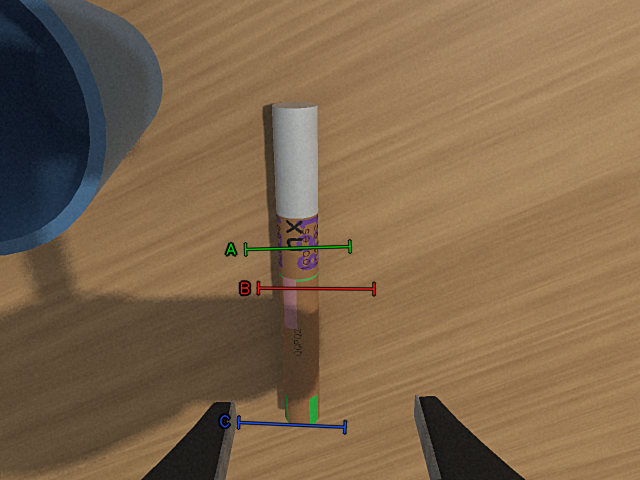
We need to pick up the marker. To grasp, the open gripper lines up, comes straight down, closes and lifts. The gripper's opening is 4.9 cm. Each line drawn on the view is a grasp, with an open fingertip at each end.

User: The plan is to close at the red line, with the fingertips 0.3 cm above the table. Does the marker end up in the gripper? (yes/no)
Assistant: yes
